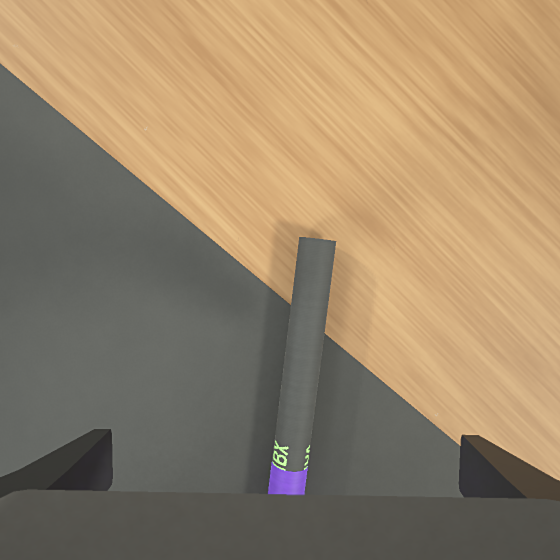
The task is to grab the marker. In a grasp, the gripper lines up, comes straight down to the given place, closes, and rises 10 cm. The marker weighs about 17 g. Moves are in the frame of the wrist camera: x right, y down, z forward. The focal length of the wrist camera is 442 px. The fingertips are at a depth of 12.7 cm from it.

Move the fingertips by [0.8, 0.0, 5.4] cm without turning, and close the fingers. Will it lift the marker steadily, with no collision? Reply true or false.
false

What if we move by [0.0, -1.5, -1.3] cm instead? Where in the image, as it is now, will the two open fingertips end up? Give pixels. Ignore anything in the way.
[93, 416] and [480, 422]
